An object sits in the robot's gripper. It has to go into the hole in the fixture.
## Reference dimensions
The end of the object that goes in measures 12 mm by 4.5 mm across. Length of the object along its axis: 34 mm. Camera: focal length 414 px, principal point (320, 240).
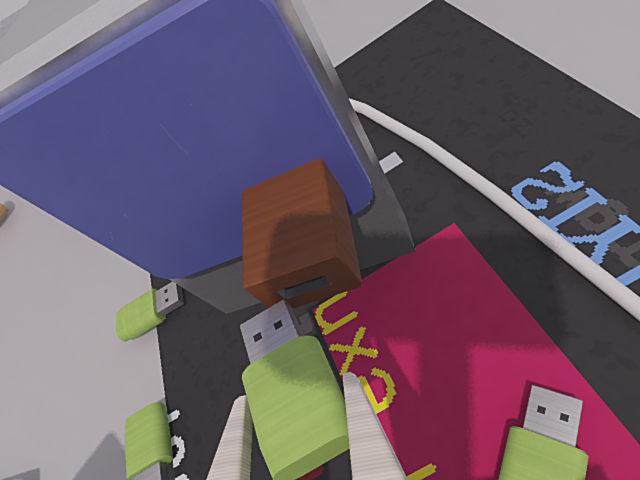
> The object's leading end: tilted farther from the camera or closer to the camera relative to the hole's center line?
farther
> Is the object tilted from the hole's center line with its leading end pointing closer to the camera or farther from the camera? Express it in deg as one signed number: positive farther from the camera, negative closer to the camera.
12
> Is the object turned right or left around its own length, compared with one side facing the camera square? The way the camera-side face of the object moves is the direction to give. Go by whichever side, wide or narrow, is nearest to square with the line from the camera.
left
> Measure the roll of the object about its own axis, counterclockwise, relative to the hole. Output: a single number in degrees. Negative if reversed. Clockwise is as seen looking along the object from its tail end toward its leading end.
-4
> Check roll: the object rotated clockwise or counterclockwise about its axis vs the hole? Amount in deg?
4° clockwise
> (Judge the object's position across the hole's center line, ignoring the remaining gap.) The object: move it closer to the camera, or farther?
Closer
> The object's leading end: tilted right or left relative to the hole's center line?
left
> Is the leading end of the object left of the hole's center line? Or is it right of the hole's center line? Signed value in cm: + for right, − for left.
-0.94
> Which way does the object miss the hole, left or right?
left
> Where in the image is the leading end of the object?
(265, 316)
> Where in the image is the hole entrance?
(304, 287)
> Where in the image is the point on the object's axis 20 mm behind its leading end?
(292, 391)
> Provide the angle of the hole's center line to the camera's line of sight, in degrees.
61
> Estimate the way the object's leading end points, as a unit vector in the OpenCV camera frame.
[-0.35, -0.63, 0.70]
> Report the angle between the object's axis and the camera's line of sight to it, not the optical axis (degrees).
52
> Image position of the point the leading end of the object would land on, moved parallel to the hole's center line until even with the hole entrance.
(265, 298)
